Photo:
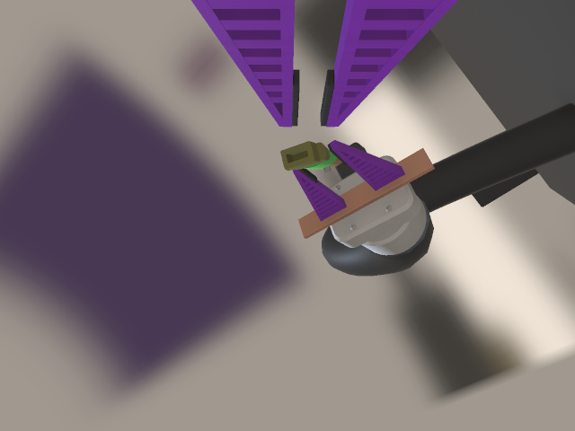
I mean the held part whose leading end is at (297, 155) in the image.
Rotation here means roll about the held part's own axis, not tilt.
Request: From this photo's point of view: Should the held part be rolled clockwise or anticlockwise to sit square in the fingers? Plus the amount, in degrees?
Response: 14° anticlockwise

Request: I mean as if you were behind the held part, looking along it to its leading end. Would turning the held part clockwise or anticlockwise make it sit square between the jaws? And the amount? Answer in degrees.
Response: 14° clockwise
